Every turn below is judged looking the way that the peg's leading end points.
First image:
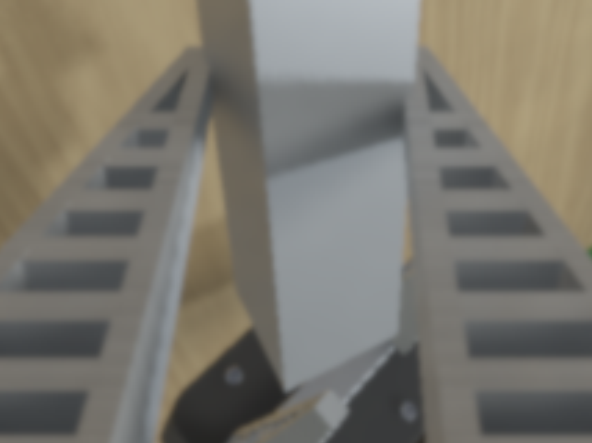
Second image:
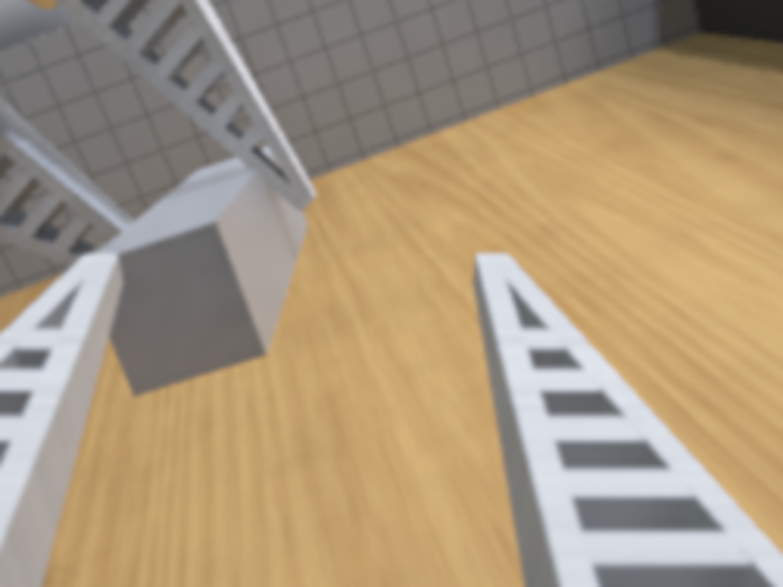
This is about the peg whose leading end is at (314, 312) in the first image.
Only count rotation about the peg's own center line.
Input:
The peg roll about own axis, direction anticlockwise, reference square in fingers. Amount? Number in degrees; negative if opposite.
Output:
28
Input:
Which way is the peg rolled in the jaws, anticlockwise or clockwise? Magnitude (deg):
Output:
Anticlockwise, 28°
